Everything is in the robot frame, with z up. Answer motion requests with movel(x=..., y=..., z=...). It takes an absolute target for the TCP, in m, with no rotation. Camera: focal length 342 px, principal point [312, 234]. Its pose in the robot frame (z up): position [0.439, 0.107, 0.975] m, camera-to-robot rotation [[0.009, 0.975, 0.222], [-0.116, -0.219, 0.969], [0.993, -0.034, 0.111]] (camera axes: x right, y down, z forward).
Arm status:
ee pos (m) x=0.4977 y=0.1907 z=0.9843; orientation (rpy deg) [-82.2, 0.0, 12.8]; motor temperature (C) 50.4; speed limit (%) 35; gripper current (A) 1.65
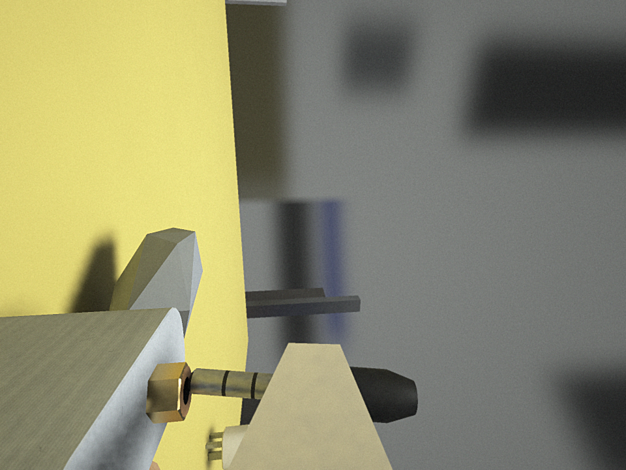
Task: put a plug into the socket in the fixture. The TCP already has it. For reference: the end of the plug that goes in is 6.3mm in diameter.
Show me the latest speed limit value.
35%
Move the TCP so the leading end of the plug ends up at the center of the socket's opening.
movel(x=0.4981, y=0.1873, z=0.9838)
